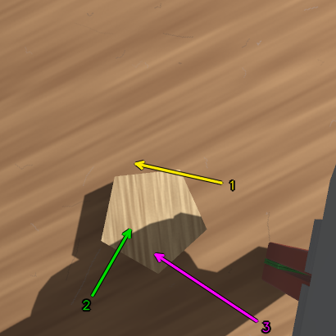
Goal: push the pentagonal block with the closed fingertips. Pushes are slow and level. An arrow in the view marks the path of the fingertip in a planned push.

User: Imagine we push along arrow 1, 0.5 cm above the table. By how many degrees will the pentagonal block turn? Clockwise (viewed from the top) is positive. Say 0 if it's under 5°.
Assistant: -44
